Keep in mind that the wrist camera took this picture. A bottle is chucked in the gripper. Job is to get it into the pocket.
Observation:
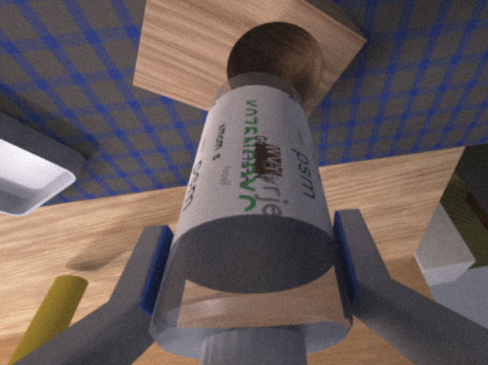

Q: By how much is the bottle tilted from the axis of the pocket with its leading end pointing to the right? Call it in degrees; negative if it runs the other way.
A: 3
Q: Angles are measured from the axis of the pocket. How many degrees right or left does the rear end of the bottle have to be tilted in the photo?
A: 3° right.
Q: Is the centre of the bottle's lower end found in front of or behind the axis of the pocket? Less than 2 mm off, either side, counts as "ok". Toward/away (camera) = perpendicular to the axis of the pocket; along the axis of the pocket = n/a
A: behind
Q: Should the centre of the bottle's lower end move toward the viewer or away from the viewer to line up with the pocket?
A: toward
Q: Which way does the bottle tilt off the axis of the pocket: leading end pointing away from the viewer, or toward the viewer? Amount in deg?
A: 6° away
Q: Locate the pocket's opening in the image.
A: (276, 74)
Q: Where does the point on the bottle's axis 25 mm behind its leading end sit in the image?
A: (257, 146)
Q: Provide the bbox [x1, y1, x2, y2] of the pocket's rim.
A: [226, 21, 324, 113]
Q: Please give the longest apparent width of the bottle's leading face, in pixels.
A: 86
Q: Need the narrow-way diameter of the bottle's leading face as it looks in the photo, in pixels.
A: 73
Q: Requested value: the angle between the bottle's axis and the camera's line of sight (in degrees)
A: 32
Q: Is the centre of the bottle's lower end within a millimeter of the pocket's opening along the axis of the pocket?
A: no
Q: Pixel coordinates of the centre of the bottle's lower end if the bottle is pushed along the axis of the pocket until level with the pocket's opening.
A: (256, 101)
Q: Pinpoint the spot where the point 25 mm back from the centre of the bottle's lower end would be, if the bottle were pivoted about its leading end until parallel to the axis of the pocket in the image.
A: (261, 150)
